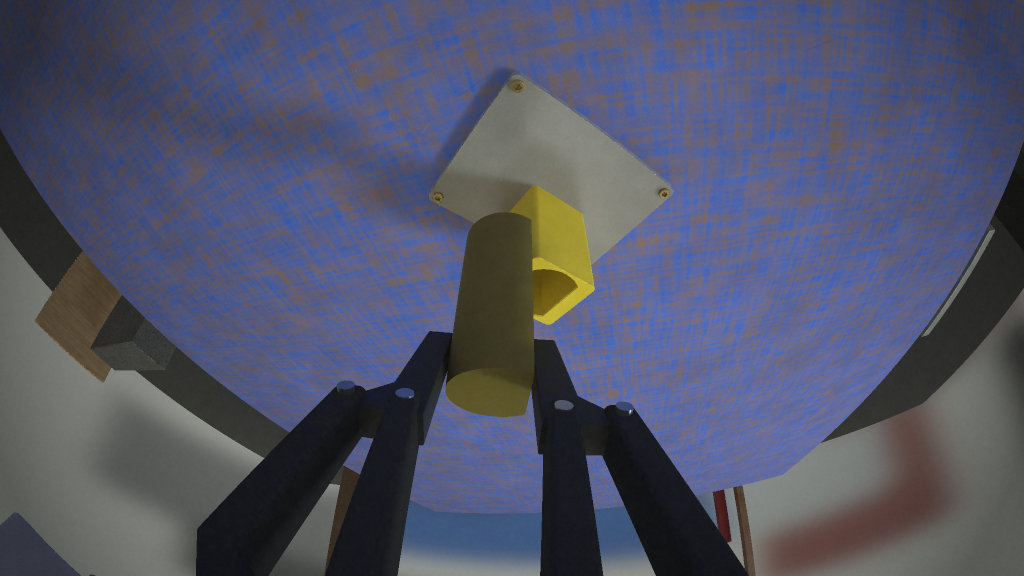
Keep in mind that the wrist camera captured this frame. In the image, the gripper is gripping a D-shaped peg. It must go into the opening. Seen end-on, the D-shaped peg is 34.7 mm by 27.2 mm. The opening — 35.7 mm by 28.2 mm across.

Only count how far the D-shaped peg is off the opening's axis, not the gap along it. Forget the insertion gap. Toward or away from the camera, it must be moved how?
Away from the camera
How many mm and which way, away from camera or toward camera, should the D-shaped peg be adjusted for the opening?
37.1 mm away from the camera.
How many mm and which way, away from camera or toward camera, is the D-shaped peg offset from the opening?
37.1 mm toward the camera.
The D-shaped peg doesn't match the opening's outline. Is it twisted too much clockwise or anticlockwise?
anticlockwise
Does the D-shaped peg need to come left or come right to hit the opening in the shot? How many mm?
Right, 18.0 mm
